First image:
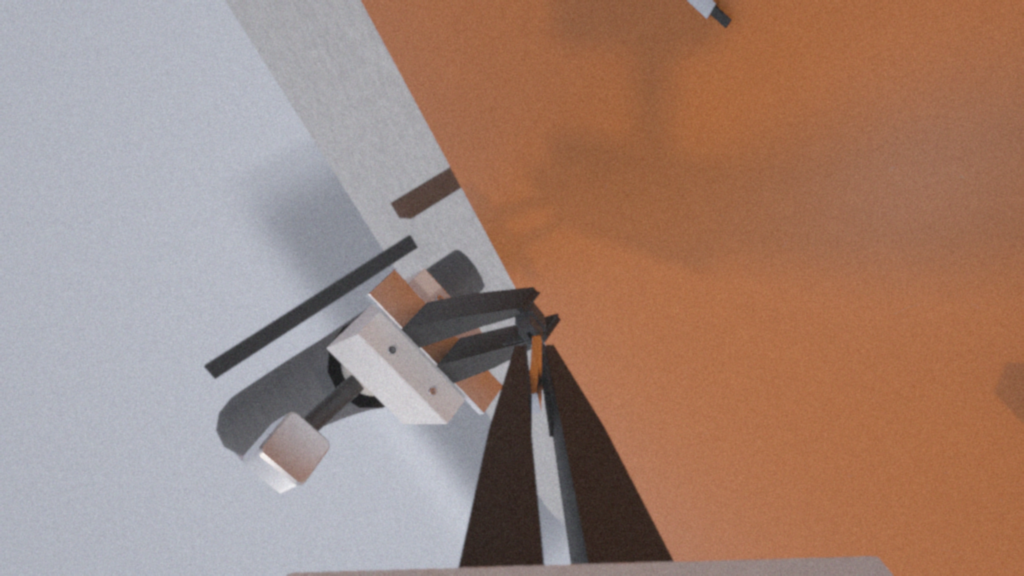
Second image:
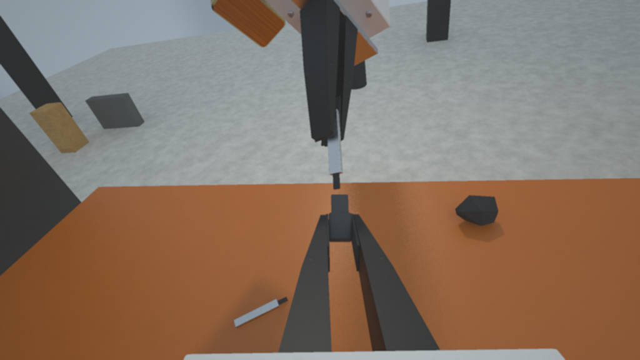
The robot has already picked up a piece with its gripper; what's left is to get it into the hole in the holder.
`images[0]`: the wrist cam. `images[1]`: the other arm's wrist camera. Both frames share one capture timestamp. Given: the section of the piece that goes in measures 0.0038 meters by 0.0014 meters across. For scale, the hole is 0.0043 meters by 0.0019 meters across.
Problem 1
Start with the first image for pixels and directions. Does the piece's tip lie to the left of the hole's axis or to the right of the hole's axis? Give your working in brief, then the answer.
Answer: Tip at x=538, y=334, hole at x=531, y=336
Gap along the axis ≈ 5.6 mm
Pushed straight in, it lands at x=538, y=328
Its miss has a component of 7.9 px right
Scale that way ≈ 2.45 px/mm
Offset = 7.9 / 2.45 = 3.2 mm
Answer: right
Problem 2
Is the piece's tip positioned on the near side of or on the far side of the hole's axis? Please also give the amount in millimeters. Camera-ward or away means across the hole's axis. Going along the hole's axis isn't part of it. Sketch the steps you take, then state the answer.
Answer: The first image: tip at x=538, y=334, hole at x=531, y=336
The second image: tip at x=336, y=189, hole at x=339, y=196
Let g be the gap along the axis, d the offset away from the first image's camera, and s the offset to the right in the first image
s ≈ 3.2 mm
In the first image it looks -0.8 mm out along the axis: 0.44 g + 0.9 d - 0.02 s = -0.8
In the second image it looks 4.0 mm out along the axis: 0.95 g + 0.16 d - 0.25 s = 4.0
Solving: g = 5.7 mm, d = -3.6 mm
Answer: 3.6 mm to the near side
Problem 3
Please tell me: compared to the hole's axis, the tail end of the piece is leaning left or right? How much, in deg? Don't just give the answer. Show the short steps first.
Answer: Tip at x=538, y=334
30 mm back along its center line: x=536, y=372
If it were straight, that would be at x=541, y=372
The difference has a component of 5.4 px left
At about 2.94 px/mm, that's 5.4 / 2.94 = 1.8 mm
Its tail end leans asin(1.8 / 30) = 3° that way, so its tip points right
Answer: 3° left
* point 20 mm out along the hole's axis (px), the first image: x=531, y=360
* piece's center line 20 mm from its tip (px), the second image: x=335, y=155
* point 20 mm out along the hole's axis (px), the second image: x=338, y=161
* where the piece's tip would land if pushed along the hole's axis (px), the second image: x=337, y=198
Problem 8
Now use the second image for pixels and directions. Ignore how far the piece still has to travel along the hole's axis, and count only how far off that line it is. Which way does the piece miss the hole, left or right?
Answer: left
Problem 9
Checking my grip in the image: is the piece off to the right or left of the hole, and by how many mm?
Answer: Left, 1.3 mm
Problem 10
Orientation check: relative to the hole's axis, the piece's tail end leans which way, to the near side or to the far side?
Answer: near side
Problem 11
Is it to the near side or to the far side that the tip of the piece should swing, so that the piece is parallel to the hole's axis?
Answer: near side
